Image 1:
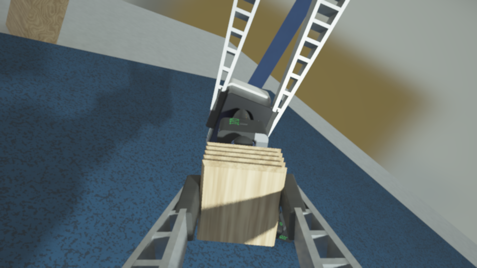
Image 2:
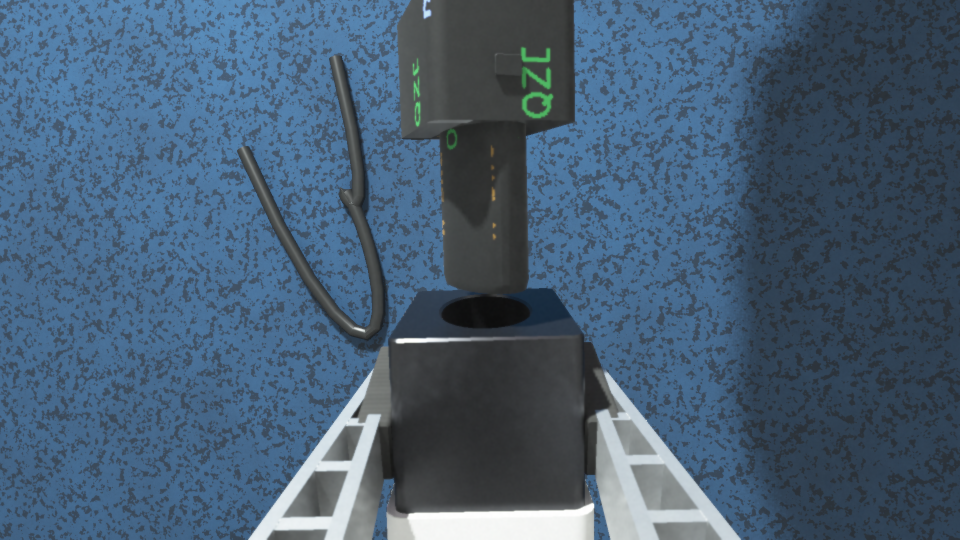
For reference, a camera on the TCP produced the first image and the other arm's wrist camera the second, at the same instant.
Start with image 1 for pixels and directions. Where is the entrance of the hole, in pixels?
[237, 134]

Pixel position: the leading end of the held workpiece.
[240, 131]

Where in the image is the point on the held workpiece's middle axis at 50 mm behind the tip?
[239, 163]

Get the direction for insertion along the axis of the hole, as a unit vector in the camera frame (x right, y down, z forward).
[0.00, -0.32, 0.95]

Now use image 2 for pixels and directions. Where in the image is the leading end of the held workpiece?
[484, 283]

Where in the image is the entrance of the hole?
[485, 308]

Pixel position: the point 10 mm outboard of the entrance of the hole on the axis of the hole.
[484, 258]

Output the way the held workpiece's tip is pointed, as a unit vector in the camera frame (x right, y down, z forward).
[0.03, 0.99, 0.11]

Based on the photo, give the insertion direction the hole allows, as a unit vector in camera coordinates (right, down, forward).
[0.02, 0.99, 0.13]

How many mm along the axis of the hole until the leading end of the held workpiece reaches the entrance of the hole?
5.8 mm

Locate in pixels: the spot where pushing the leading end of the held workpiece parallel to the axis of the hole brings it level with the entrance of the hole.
[484, 312]

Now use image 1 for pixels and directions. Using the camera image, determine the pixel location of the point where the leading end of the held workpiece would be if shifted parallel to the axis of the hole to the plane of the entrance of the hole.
[240, 129]

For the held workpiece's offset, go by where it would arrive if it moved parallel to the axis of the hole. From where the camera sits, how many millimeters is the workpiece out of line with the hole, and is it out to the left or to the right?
1.6 mm, to the right

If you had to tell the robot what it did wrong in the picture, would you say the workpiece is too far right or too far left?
I'd say it's too far right.

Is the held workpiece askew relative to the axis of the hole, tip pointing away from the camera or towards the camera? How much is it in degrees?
towards, 1°

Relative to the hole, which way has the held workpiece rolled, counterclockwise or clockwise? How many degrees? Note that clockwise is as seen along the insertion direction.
counterclockwise, 16°

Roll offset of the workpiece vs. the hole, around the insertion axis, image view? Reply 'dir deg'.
ccw 16

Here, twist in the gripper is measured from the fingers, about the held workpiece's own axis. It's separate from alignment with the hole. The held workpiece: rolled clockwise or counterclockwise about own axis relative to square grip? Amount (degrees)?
clockwise, 6°

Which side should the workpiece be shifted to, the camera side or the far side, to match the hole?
The far side, 3.6 mm.

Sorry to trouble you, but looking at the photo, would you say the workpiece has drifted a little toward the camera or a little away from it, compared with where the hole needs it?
toward
